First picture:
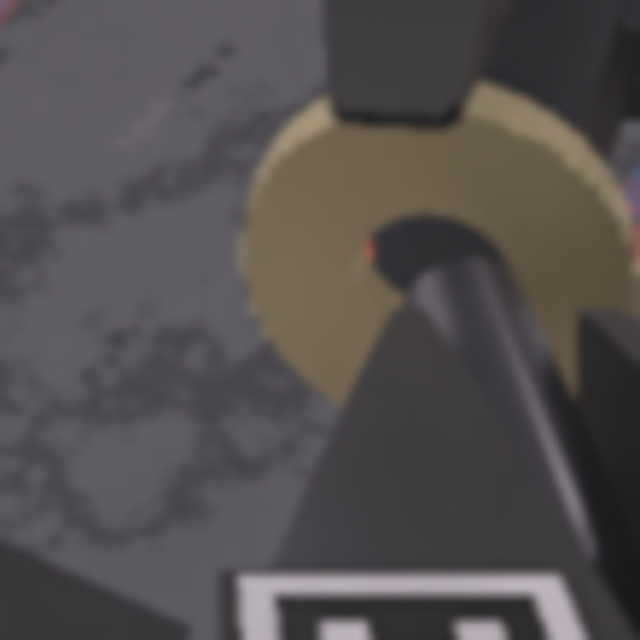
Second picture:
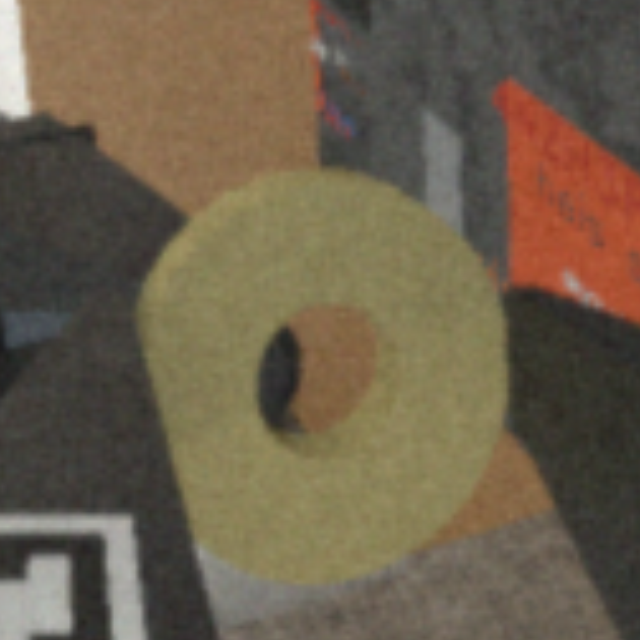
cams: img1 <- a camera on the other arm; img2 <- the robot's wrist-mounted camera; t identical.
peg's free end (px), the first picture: (458, 296)
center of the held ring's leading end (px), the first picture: (434, 279)
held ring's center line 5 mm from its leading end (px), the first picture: (438, 247)
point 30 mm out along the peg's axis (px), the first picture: (382, 97)
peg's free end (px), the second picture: (249, 363)
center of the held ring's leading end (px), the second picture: (308, 359)
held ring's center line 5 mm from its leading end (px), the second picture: (327, 379)
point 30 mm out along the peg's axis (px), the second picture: (316, 385)
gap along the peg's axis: 7.3 mm
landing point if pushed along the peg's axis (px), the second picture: (292, 355)
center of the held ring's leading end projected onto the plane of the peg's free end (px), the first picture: (455, 335)

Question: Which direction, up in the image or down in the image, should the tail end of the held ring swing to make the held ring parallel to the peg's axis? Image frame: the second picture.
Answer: up

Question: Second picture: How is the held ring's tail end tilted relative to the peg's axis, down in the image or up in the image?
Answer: down

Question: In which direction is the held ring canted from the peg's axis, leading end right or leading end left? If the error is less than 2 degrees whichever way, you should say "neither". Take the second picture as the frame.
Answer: left

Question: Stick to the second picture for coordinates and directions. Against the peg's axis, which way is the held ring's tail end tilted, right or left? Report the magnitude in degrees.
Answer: 8 degrees right

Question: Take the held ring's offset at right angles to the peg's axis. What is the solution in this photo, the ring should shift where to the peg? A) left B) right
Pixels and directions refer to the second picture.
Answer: A

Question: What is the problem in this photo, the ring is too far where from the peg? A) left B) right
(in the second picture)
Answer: B
